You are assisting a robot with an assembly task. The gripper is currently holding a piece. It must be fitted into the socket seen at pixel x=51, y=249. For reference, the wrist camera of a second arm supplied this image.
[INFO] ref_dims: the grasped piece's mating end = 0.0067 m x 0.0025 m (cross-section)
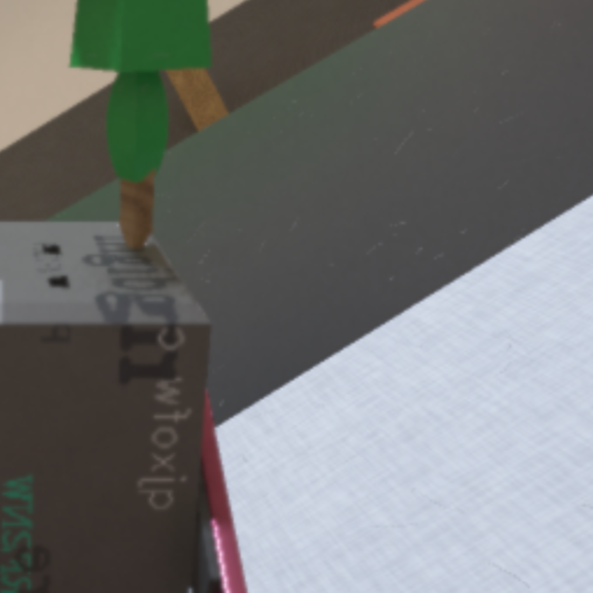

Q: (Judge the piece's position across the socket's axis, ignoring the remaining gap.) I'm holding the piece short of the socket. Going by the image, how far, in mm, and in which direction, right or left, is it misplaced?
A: 12.3 mm, right
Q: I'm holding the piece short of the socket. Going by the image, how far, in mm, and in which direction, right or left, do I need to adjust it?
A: 12.3 mm, left
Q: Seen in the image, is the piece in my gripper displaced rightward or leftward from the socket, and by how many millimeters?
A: Rightward, 12.3 mm
